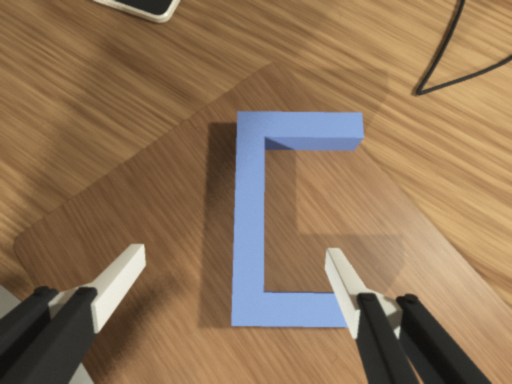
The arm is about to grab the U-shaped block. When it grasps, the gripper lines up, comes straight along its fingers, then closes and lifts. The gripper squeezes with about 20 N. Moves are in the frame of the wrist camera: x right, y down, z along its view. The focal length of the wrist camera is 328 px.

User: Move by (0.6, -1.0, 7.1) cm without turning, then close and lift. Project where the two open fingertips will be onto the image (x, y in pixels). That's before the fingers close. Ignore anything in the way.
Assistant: (186, 221) and (312, 223)

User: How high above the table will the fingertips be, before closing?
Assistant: 2.2 cm

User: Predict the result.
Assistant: It's held firmly, and lifts cleanly.
